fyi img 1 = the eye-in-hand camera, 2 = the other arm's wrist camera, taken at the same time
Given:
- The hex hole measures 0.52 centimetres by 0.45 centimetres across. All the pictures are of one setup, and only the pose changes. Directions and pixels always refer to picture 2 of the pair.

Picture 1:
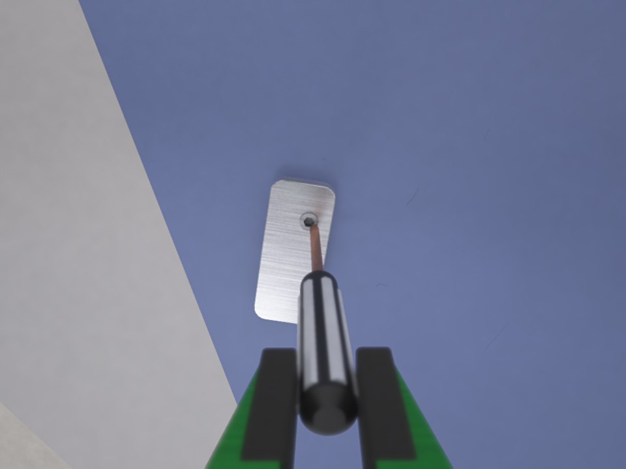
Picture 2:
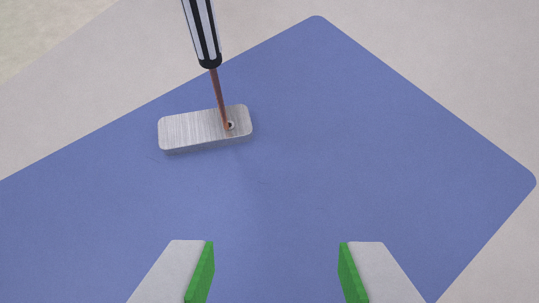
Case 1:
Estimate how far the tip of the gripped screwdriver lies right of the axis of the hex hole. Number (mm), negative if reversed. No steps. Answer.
-2
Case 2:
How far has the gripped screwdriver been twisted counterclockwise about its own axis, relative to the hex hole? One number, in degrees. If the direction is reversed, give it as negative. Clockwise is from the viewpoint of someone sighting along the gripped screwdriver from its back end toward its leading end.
10
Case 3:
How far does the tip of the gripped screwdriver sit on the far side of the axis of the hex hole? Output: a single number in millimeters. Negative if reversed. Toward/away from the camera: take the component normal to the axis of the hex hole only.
-3
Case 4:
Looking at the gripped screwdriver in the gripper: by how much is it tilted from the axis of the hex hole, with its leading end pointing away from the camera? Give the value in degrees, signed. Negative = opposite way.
2
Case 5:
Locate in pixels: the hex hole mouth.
(228, 124)

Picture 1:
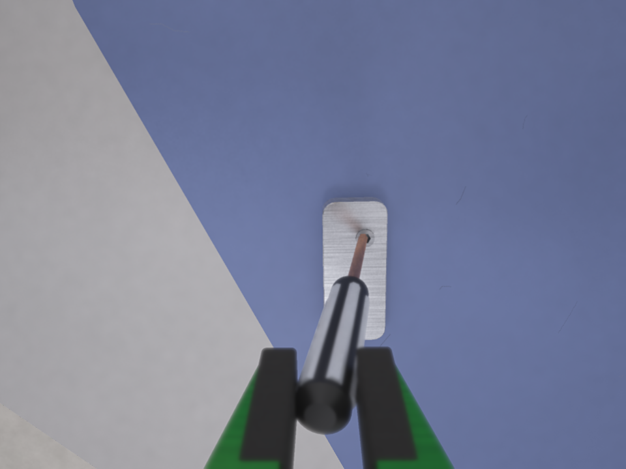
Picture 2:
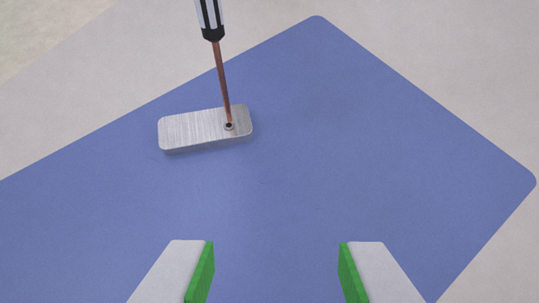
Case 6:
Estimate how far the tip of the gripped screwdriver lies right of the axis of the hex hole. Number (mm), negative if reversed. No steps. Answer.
1
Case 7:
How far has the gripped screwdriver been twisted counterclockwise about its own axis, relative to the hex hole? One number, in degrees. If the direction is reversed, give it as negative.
0
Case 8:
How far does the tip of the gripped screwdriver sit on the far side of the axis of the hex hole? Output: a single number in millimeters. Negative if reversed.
1
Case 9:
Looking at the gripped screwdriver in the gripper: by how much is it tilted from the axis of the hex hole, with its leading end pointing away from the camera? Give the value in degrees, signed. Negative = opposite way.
-9
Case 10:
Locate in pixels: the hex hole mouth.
(228, 124)

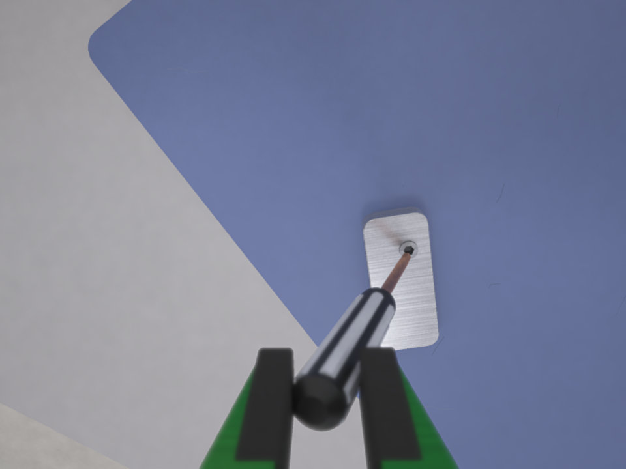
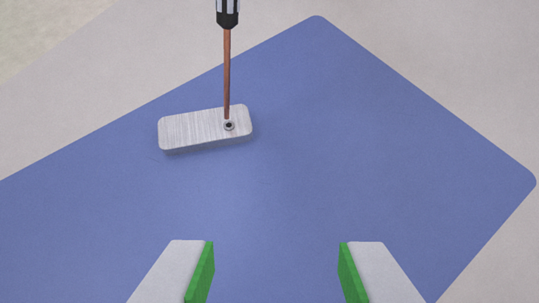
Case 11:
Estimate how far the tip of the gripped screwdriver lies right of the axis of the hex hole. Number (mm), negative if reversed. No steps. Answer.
-1
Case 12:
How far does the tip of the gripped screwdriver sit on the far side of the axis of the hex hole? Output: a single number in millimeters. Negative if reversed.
2
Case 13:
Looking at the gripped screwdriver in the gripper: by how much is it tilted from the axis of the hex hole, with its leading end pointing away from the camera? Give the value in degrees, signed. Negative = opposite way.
-16
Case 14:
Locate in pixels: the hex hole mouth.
(228, 124)

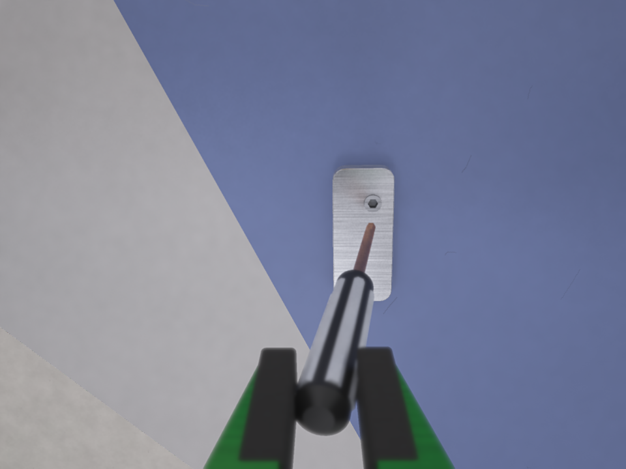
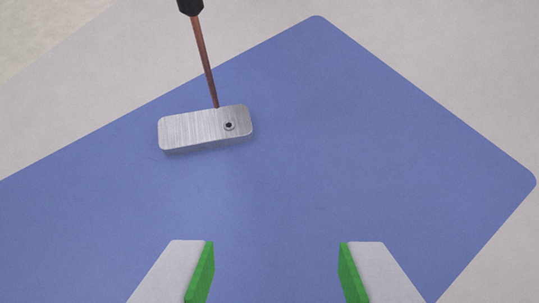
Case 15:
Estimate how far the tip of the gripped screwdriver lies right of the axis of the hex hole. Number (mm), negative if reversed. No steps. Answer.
-6
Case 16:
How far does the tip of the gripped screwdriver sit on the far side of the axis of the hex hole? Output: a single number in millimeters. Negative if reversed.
2
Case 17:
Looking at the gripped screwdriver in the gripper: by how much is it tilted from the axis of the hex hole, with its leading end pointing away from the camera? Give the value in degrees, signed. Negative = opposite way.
-8
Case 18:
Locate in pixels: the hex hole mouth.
(228, 124)
